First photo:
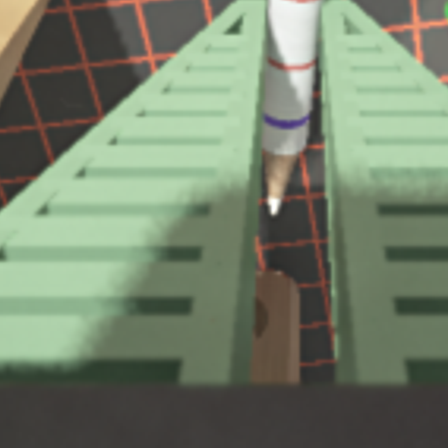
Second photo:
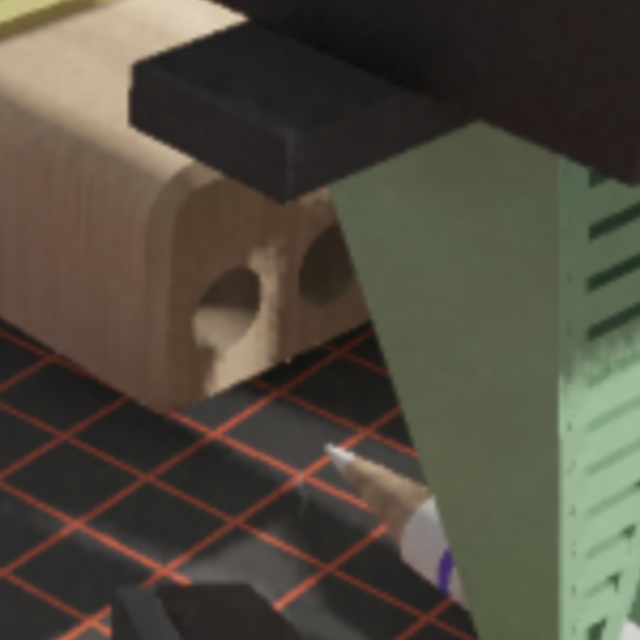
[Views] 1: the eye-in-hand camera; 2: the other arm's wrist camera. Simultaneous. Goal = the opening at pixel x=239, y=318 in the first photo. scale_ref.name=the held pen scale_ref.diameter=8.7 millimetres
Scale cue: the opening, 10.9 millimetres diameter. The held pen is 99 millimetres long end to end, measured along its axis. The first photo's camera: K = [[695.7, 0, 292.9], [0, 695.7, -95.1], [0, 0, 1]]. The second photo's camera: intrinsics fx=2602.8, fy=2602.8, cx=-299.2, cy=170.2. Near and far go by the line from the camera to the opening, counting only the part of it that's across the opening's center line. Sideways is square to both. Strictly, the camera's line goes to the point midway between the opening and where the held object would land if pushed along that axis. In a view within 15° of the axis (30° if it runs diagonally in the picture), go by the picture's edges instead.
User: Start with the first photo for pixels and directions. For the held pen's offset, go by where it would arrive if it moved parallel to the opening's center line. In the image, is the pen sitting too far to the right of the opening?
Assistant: Yes

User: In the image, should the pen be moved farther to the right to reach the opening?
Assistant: No

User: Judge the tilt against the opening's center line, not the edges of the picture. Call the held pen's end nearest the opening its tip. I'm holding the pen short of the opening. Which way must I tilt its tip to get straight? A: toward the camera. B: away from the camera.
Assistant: B

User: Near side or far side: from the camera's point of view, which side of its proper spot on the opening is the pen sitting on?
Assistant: Far side

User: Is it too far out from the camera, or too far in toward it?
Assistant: Too far out from the camera, 4 mm.
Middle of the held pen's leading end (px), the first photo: x=274, y=211
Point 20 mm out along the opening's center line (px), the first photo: x=236, y=239
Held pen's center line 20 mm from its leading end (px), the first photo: x=283, y=120
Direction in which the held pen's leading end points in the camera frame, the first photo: [-0.09, 0.94, 0.32]
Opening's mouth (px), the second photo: x=228, y=310
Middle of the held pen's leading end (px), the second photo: x=326, y=448
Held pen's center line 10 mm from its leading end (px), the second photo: x=390, y=497
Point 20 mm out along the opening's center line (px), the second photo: x=361, y=384
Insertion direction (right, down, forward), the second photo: [-0.57, -0.36, 0.74]
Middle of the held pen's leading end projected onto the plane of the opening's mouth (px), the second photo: x=184, y=364
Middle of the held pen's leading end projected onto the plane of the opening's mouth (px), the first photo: x=275, y=296

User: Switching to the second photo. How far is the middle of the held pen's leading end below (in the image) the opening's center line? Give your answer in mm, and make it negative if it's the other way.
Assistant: 8

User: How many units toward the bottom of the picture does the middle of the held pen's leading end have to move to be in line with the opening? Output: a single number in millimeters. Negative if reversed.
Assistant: -8

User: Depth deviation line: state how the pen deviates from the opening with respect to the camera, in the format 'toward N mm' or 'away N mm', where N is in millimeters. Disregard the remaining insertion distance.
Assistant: toward 2 mm

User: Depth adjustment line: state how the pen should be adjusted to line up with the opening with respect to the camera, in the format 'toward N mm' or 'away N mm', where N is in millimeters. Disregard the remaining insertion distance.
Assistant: away 2 mm
